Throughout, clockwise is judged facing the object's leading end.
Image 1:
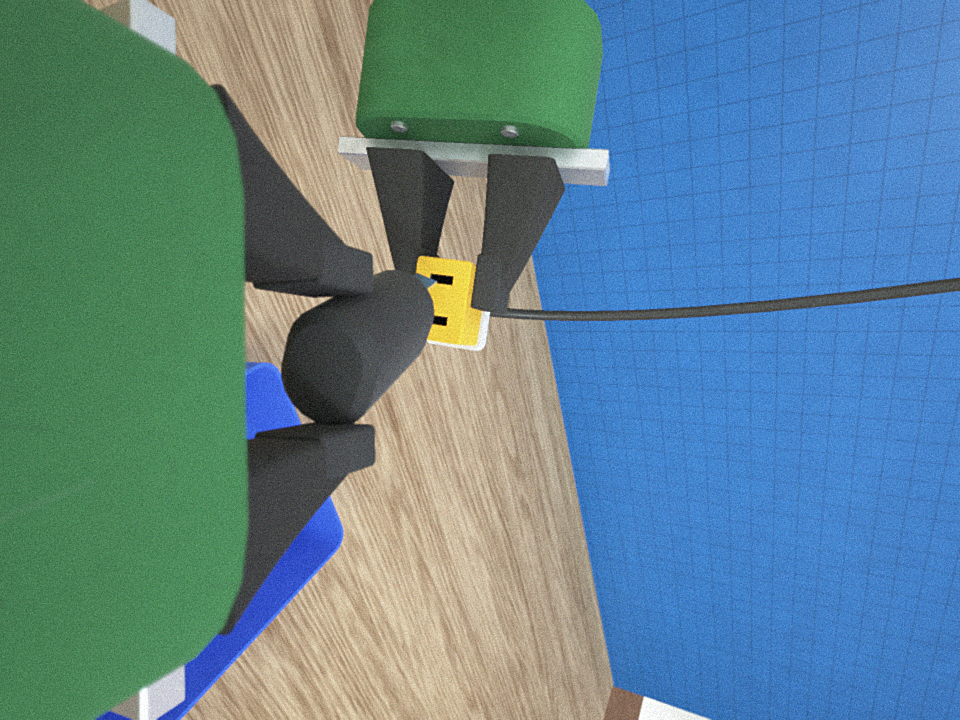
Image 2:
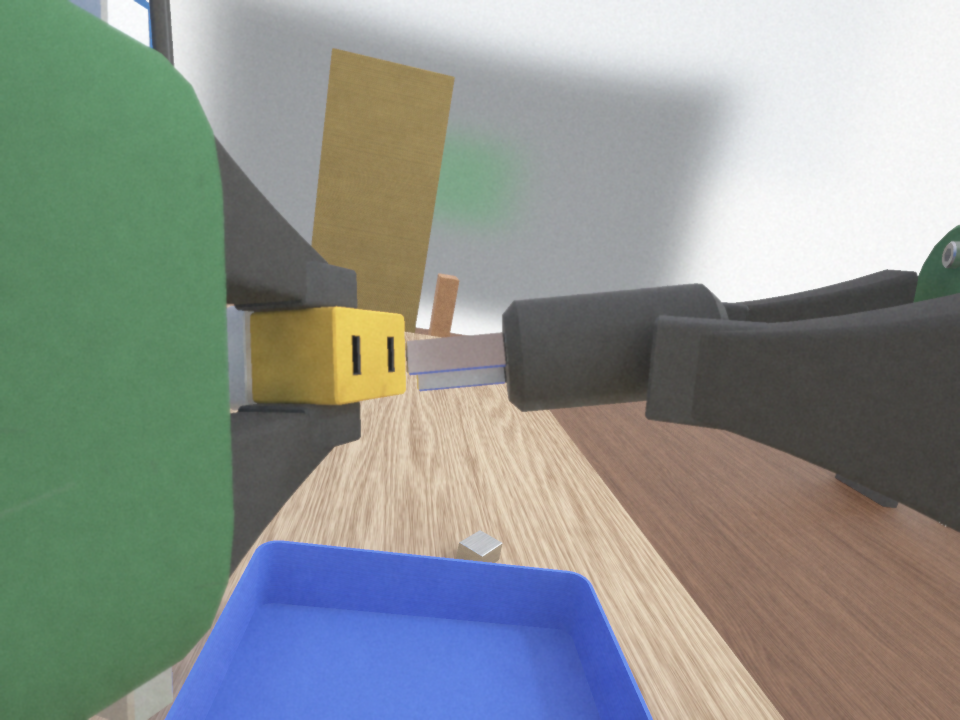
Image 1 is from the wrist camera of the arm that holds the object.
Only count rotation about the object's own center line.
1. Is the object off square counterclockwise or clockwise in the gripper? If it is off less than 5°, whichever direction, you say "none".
counterclockwise

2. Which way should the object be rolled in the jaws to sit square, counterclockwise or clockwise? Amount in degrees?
clockwise, 27°
